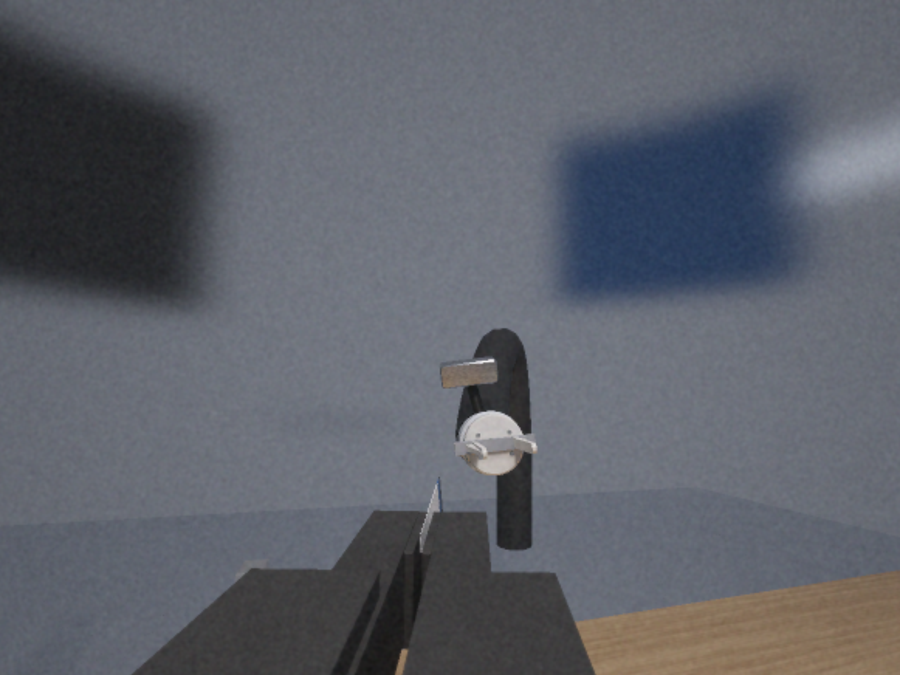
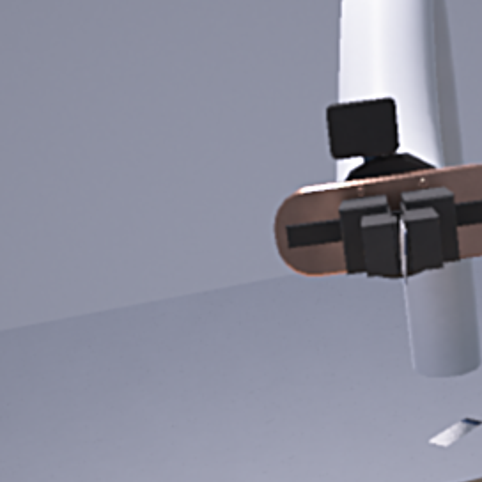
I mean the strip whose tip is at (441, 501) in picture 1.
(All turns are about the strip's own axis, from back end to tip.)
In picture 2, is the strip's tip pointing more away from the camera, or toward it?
Toward
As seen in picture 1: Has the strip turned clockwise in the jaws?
No
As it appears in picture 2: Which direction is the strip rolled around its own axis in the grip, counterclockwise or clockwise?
Clockwise
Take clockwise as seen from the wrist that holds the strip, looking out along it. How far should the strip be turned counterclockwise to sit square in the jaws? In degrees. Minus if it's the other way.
-5
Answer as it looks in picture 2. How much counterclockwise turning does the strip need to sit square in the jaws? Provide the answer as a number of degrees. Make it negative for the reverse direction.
5
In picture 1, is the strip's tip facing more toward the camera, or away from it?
Away
